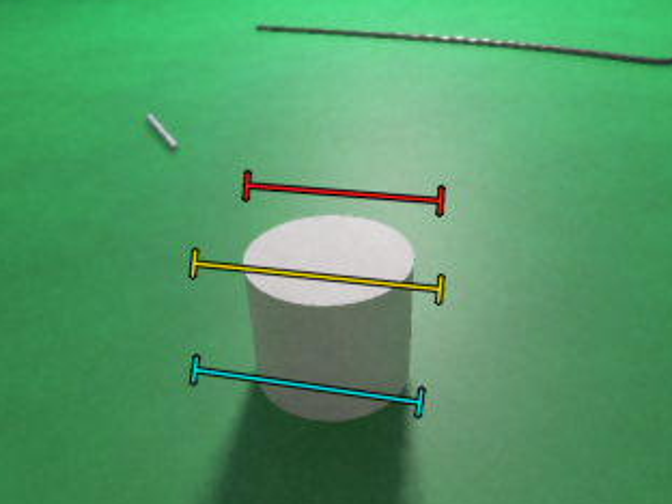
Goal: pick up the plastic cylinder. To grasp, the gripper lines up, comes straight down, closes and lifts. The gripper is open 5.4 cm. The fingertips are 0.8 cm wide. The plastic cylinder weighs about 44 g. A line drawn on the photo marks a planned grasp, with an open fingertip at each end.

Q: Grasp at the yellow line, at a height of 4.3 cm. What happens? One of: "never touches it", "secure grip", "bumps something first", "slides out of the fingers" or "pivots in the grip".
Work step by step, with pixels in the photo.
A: Open fingertips: (194, 263) and (439, 289)
Way in: clear.
Between the pads: nothing. They close 0.8 cm short of it.
Answer: never touches it
